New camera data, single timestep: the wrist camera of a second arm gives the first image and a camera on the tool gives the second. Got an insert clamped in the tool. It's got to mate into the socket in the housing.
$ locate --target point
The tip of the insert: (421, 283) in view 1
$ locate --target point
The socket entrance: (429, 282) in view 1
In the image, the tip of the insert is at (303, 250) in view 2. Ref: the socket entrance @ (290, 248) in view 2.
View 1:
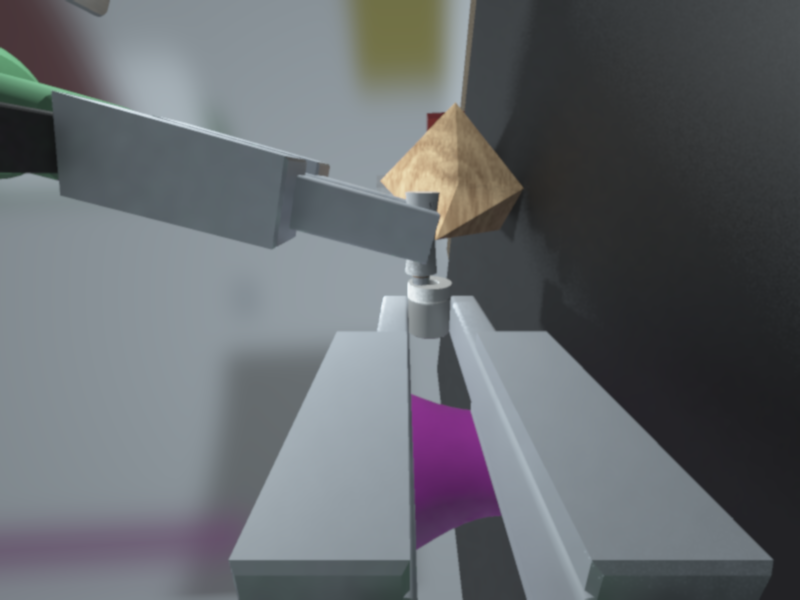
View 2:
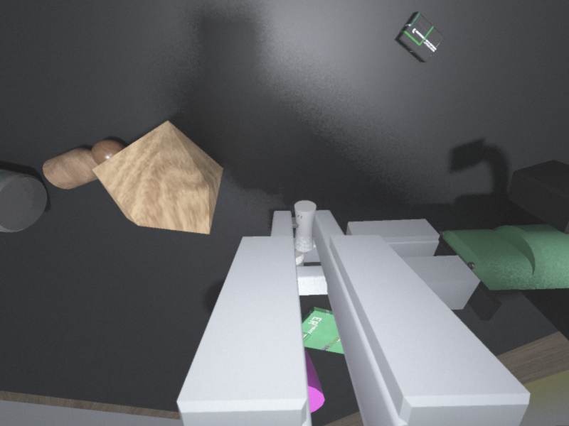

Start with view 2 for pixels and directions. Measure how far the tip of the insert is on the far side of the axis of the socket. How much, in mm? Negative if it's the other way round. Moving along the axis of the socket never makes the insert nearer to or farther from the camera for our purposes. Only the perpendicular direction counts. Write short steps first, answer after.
View 2: tip at (303, 250), socket at (290, 248)
View 1: tip at (421, 283), socket at (429, 282)
Let g be the gap along the axis, d the offset away from view 2's camera, and s the offset to the right in view 2
s ≈ 8.9 mm
In view 2 it looks -1.1 mm out along the axis: 0.73 g + 0.68 d - 0.02 s = -1.1
In view 1 it looks -3.7 mm across the axis (right is positive): 1.0 d + 0.01 s = -3.7
Solving: g = 2.3 mm, d = -3.8 mm
Final answer: -3.8

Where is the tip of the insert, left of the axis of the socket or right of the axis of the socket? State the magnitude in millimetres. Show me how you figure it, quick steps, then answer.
Tip at (303, 250), socket at (290, 248)
Gap along the axis ≈ 2.3 mm
Pushed straight in, it lands at (303, 253)
Its miss has a component of 12.5 px right
Scale that way ≈ 1.4 px/mm
Offset = 12.5 / 1.4 = 8.9 mm
Final answer: 8.9 mm right
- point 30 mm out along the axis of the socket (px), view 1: (431, 214)
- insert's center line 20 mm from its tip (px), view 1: (421, 236)
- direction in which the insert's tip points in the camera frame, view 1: [0.00, 0.94, 0.33]
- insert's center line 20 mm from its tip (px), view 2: (304, 228)
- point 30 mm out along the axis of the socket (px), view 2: (290, 214)
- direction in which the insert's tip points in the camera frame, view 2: [0.00, 0.84, 0.54]
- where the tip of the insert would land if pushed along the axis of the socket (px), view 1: (420, 288)
